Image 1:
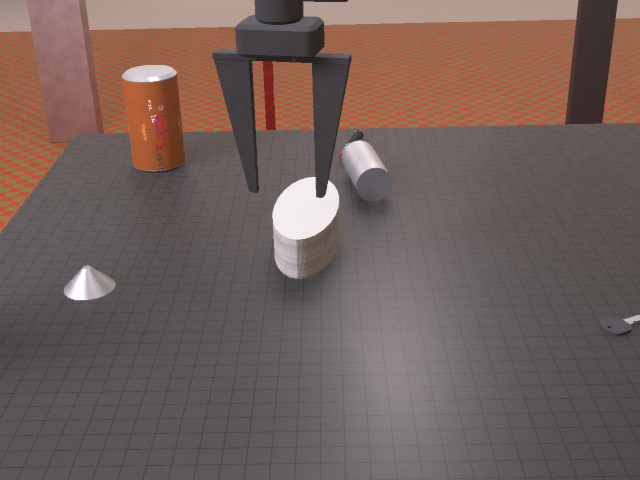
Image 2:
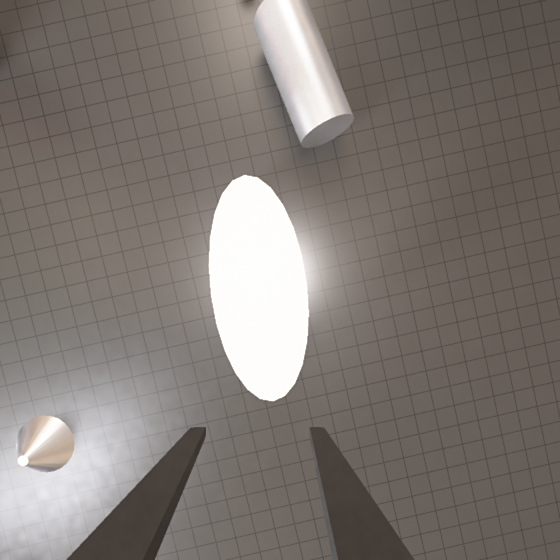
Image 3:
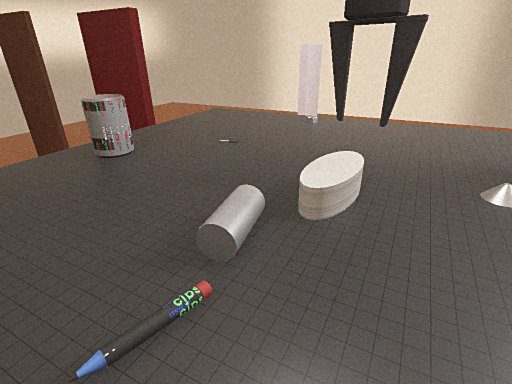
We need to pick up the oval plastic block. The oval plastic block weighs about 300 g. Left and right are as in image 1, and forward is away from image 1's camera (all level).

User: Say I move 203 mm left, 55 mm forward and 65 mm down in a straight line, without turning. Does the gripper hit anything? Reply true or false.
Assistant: false
